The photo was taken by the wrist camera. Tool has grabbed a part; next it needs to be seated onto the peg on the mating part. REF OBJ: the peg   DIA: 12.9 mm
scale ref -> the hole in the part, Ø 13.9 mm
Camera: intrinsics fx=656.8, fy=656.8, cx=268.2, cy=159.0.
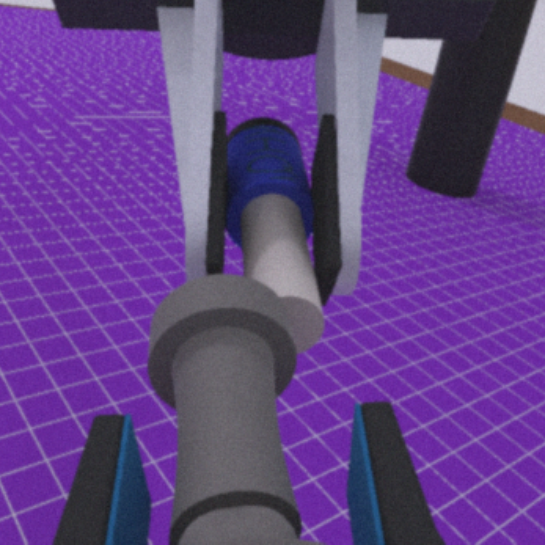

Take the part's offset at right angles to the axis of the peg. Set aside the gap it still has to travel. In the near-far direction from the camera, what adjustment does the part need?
Move it farther from the camera.
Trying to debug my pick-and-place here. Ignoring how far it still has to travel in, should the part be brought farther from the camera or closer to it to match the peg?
Farther
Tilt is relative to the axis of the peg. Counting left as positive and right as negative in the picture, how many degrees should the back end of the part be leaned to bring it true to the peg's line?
3°
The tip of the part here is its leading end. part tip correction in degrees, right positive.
3
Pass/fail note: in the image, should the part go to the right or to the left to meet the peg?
To the right
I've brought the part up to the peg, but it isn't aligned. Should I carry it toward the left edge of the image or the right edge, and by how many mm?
The right edge, 10.8 mm
